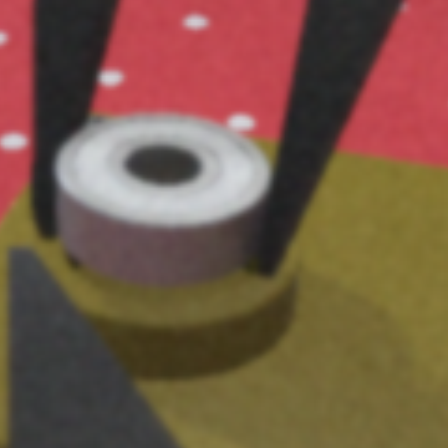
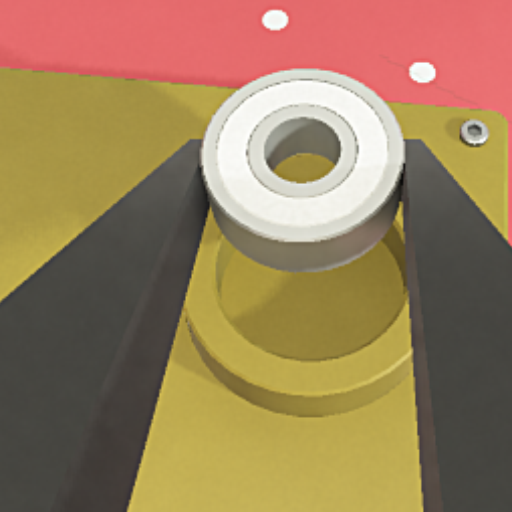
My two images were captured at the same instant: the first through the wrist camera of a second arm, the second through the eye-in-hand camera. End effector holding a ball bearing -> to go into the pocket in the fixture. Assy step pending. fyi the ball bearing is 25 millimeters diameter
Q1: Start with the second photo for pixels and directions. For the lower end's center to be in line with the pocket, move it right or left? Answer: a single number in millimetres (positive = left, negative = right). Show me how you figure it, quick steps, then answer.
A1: Lower end at [305, 184], pocket at [312, 265]
Gap along the axis ≈ 7.8 mm
Pushed straight in, it lands at [306, 213]
Its miss has a component of 5.1 px left
Scale that way ≈ 7.49 px/mm
Offset = 5.1 / 7.49 = 0.7 mm
=> -0.7

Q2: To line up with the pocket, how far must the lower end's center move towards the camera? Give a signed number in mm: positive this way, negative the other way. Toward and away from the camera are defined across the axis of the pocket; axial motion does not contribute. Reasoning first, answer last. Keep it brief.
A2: The second photo: lower end at [305, 184], pocket at [312, 265]
The first photo: lower end at [159, 225], pocket at [163, 241]
Let g be the gap along the axis, d the offset away from the second photo's camera, and s the offset to the right in the second photo
s ≈ -0.7 mm
In the second photo it looks 10.4 mm out along the axis: 0.44 g + 0.9 d + 0.01 s = 10.4
In the first photo it looks 1.9 mm out along the axis: 0.82 g - 0.57 d + 0.09 s = 1.9
Solving: g = 7.8 mm, d = 7.8 mm
=> 7.8

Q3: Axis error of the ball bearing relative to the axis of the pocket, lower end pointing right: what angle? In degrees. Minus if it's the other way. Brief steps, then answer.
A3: Lower end at [305, 184]
10 mm back along its center line: [301, 143]
If it were straight, that would be at [304, 142]
The difference has a component of 3.1 px left
At about 8.29 px/mm, that's 3.1 / 8.29 = 0.4 mm
Its rear end leans asin(0.4 / 10) = 2° that way, so its lower end points right
=> 2

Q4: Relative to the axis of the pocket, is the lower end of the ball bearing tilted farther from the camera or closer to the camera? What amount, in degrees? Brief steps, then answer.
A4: Lower end at [305, 184]
10 mm back along its center line: [301, 143]
If it were straight, that would be at [304, 142]
The difference has a component of 0.7 px closer to the camera
At about 6.95 px/mm, that's 0.7 / 6.95 = 0.1 mm
Its rear end leans asin(0.1 / 10) = 1° that way, so its lower end points farther from the camera
=> Farther, 1 degree
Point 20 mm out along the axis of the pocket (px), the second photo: [311, 188]
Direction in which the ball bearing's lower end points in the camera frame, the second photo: [0.00, 0.53, 0.85]
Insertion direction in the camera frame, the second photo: [-0.04, 0.54, 0.84]
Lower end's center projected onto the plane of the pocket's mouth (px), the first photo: [158, 276]
